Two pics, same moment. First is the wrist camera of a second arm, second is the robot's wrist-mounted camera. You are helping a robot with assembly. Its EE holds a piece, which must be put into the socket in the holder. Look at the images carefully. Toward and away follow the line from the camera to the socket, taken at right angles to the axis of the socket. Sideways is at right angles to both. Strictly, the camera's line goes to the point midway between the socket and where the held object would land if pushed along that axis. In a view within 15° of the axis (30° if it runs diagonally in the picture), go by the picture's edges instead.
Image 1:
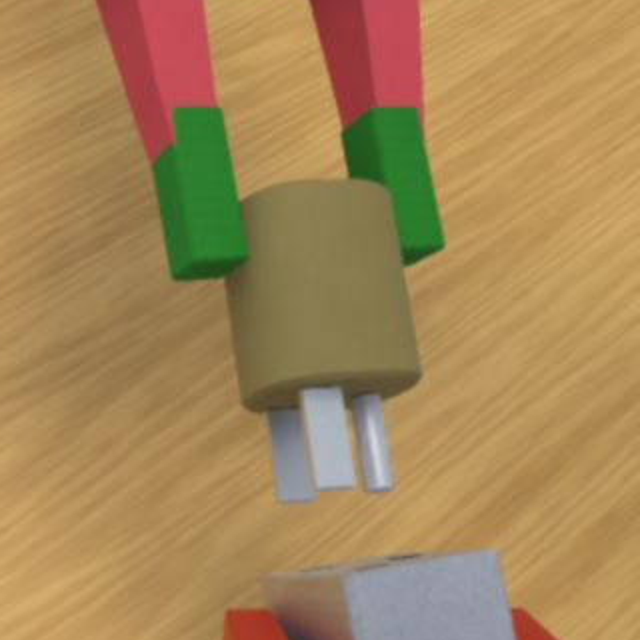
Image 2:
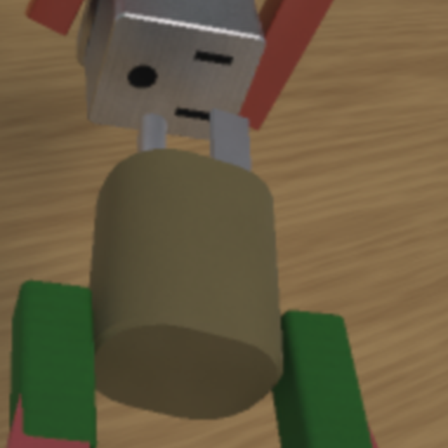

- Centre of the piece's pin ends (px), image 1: x=345, y=494
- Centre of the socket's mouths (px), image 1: x=371, y=562
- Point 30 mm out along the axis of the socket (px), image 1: x=336, y=373
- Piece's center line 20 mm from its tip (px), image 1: x=326, y=372
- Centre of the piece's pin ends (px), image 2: x=185, y=132
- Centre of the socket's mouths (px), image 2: x=175, y=82
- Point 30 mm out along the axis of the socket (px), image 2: x=193, y=204
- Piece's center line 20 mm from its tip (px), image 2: x=184, y=221
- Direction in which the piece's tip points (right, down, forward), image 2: [0.10, -0.69, 0.71]
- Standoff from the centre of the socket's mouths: 11.0 mm
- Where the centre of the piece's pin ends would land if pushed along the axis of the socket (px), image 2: x=179, y=91
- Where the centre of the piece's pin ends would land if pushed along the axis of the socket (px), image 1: x=358, y=564
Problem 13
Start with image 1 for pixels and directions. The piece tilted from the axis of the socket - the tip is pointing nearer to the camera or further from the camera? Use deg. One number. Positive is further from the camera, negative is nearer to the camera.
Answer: -6
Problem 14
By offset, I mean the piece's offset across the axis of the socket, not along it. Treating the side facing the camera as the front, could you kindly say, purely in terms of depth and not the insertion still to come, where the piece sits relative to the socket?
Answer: Behind it
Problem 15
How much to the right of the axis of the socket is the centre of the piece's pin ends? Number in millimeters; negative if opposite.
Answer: -2.0
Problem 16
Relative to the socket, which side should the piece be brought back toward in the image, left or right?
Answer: Right
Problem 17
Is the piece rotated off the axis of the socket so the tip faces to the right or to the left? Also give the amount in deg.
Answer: 1 deg left
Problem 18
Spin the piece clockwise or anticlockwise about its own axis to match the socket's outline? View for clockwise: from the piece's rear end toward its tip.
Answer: Anticlockwise
